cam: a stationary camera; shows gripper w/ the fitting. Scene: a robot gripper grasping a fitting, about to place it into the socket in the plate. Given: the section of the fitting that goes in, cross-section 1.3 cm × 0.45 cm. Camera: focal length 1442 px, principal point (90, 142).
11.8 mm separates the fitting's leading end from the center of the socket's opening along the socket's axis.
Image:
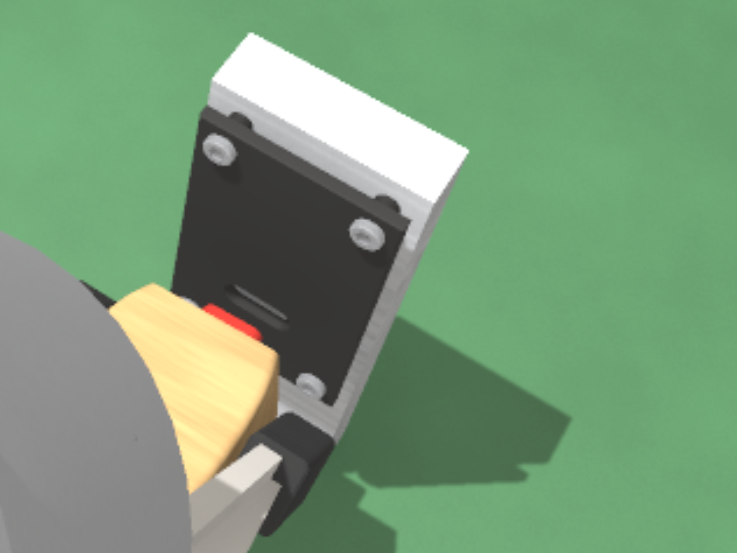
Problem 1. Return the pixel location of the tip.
(234, 321)
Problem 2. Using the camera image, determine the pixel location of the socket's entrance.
(256, 307)
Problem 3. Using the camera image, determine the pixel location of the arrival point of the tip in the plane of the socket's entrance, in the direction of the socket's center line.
(265, 277)
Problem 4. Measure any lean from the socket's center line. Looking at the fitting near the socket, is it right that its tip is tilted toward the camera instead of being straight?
Yes
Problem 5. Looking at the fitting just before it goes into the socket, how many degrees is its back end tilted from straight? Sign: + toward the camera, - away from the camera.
-3.8°
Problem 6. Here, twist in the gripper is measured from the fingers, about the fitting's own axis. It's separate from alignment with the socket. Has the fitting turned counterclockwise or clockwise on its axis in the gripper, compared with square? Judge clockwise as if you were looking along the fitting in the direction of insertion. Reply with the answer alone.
counterclockwise
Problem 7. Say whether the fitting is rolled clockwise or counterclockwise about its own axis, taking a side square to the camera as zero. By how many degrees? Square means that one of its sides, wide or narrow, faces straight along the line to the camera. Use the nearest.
counterclockwise, 16.8°
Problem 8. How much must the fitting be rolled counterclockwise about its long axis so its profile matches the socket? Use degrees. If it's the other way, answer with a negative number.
-6.8
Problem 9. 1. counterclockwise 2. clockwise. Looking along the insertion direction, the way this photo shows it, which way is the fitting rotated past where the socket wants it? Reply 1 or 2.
1
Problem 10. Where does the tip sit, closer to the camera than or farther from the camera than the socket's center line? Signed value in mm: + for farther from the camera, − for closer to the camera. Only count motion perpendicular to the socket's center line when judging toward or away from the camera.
-12.2
